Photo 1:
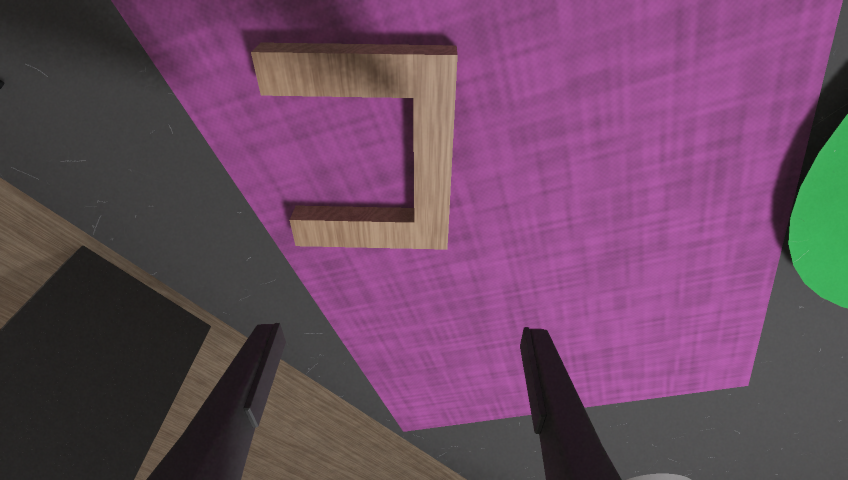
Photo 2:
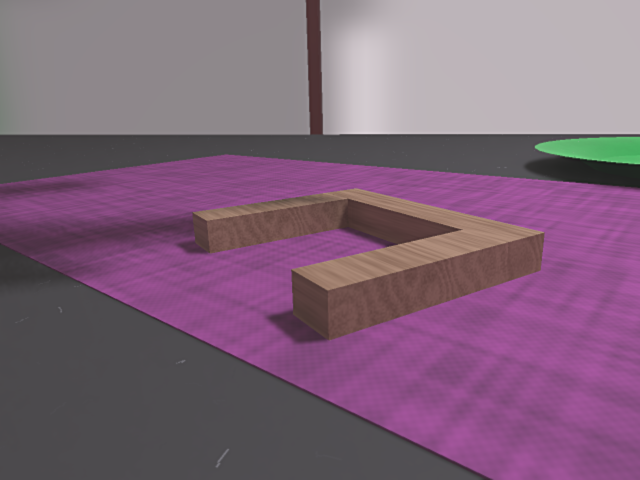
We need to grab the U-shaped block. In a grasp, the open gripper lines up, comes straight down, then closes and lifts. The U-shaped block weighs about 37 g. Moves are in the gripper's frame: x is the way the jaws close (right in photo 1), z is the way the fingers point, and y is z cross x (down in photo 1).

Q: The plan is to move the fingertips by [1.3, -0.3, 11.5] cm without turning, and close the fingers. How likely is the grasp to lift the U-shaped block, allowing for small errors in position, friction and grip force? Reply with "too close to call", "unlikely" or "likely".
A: likely

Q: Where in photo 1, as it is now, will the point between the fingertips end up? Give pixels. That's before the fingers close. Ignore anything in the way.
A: [440, 151]
